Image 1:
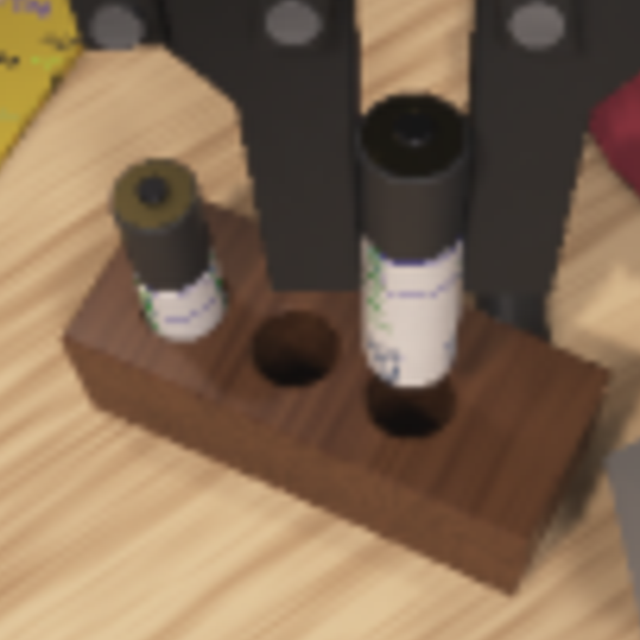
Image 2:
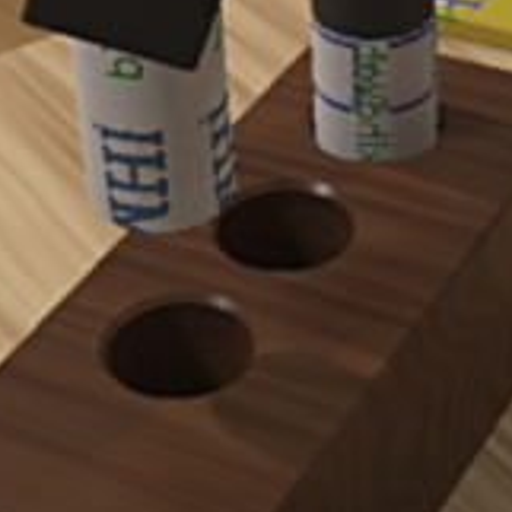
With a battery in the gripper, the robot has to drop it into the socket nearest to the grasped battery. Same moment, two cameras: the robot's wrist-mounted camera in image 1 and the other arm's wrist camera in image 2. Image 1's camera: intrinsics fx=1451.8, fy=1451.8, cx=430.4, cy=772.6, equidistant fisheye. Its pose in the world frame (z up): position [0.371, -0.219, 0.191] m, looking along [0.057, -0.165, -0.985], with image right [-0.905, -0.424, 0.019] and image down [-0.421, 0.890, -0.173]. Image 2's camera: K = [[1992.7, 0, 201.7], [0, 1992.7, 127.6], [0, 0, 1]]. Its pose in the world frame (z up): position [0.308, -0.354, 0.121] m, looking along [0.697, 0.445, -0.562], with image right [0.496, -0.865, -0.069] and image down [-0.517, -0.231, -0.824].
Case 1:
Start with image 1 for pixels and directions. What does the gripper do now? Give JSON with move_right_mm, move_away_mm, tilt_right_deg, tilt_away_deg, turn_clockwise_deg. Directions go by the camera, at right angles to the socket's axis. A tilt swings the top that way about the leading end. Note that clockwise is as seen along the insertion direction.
{"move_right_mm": 0.1, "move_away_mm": 0.3, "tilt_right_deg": 0, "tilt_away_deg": 0, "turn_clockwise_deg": 0}
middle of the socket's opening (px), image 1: (410, 396)
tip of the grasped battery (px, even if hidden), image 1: (410, 348)
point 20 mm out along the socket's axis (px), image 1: (411, 323)
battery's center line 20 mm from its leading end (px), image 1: (411, 264)
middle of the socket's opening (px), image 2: (180, 343)
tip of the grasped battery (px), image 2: (162, 192)
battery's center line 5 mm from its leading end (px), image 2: (156, 134)
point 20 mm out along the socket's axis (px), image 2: (159, 125)
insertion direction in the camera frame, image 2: [0.07, 0.82, 0.56]
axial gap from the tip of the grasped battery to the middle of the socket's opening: 14 mm
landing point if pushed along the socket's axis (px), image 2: (177, 342)
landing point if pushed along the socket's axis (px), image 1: (409, 398)
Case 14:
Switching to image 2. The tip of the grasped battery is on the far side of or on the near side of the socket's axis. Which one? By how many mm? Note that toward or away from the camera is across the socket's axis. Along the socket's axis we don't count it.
0 mm
